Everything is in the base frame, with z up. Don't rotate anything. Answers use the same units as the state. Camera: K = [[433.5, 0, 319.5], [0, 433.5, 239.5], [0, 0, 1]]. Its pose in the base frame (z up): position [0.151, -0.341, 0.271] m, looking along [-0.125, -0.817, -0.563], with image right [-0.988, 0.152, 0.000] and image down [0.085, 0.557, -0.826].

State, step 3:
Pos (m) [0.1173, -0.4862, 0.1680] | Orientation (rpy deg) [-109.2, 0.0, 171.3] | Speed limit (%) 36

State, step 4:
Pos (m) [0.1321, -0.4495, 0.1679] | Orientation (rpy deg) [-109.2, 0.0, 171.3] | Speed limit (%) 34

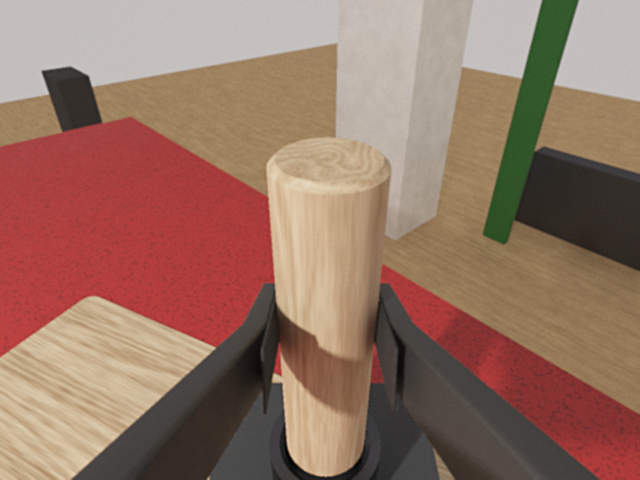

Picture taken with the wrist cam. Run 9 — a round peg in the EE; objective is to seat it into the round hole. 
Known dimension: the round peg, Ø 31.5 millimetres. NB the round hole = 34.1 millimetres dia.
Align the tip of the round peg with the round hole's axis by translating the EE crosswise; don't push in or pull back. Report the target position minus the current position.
[0.0000, -0.0015, 0.0000]
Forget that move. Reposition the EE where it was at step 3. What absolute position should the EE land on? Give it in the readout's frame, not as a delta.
[0.1173, -0.4862, 0.1680]
